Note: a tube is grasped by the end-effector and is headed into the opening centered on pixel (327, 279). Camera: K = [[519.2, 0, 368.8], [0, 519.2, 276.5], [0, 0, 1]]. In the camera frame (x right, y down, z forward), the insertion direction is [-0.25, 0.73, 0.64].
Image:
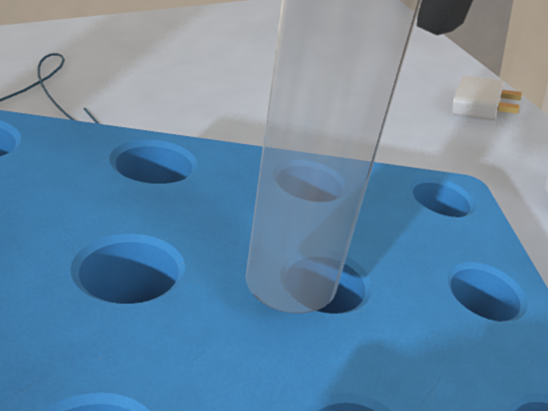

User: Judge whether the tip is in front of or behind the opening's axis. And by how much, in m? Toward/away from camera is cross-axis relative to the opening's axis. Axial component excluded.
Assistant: In front, 0.0167 m
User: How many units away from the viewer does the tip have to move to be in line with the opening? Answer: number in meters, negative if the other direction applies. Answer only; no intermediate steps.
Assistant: 0.0167
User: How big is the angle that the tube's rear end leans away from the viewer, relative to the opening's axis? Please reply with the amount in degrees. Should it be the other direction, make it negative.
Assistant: 0
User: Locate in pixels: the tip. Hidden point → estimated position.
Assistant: (291, 282)
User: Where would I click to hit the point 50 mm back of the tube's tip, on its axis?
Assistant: (329, 102)
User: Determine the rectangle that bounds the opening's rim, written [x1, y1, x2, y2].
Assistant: [286, 252, 366, 309]
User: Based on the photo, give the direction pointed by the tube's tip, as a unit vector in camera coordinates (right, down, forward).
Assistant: [-0.25, 0.73, 0.64]
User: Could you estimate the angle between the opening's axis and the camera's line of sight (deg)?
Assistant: 49 degrees
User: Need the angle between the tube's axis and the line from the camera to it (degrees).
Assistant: 47 degrees
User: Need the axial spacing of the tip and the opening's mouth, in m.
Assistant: 0.0109 m
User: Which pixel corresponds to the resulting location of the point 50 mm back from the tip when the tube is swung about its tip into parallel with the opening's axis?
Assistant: (329, 102)
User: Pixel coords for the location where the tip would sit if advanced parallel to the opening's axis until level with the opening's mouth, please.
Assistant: (285, 311)
